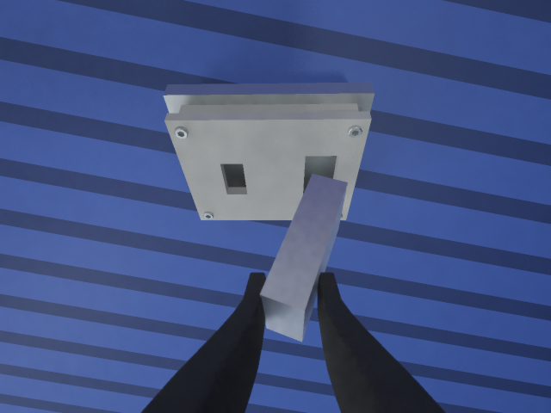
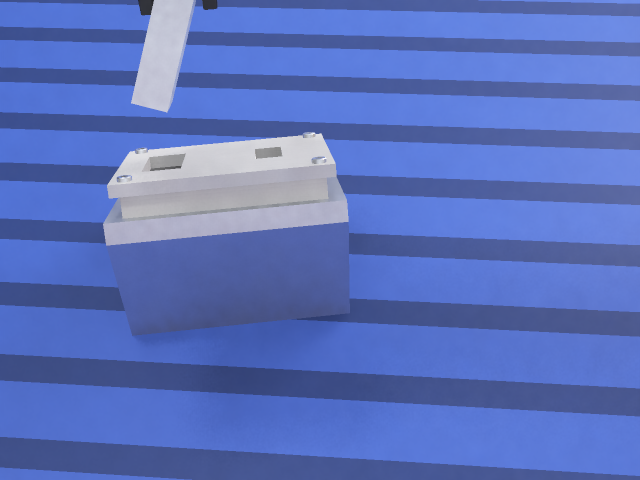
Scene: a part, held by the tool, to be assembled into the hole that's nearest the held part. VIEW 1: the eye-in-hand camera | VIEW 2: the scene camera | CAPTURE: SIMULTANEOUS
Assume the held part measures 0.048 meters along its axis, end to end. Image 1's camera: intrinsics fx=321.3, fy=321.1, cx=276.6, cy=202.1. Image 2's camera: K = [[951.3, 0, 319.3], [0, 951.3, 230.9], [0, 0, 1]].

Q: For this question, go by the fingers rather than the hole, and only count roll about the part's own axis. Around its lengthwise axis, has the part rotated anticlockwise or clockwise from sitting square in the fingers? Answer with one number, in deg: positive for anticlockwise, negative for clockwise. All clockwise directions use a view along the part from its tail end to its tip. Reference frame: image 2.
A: 0
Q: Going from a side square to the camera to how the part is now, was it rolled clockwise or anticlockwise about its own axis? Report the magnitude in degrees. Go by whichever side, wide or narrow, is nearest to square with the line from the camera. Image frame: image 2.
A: 3° clockwise
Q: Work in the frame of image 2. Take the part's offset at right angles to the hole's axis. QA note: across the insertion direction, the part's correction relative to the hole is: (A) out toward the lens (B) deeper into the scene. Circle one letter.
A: B
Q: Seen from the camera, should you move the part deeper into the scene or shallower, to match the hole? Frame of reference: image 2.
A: Deeper
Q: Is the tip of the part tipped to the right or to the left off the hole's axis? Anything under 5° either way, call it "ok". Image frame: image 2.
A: left
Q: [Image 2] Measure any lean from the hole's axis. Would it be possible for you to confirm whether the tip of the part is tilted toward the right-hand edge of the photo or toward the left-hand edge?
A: It is tilted toward the left-hand edge.
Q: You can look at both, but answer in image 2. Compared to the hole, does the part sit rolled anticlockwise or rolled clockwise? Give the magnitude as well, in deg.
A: 1° anticlockwise
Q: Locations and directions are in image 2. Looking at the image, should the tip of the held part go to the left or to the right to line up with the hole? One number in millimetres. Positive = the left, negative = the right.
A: -1.6
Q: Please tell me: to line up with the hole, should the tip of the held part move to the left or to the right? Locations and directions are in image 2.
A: right
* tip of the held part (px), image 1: (326, 203)
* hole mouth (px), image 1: (319, 179)
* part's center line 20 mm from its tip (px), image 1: (311, 244)
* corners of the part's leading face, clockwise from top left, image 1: (312, 173), (347, 182), (338, 228), (309, 220)
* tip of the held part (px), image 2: (152, 102)
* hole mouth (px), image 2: (164, 162)
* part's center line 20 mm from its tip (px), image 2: (164, 48)
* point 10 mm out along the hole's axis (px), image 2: (161, 136)
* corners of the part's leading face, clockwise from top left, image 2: (138, 93), (172, 101), (167, 112), (130, 103)
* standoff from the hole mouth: 25.1 mm
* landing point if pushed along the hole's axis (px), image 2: (161, 169)
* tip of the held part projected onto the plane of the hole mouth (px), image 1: (322, 158)
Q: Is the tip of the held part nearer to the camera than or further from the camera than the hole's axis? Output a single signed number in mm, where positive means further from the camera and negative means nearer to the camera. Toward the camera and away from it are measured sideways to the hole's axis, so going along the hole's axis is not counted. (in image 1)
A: -13.8
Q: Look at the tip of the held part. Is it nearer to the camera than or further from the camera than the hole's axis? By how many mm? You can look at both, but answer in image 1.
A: 13.8 mm nearer
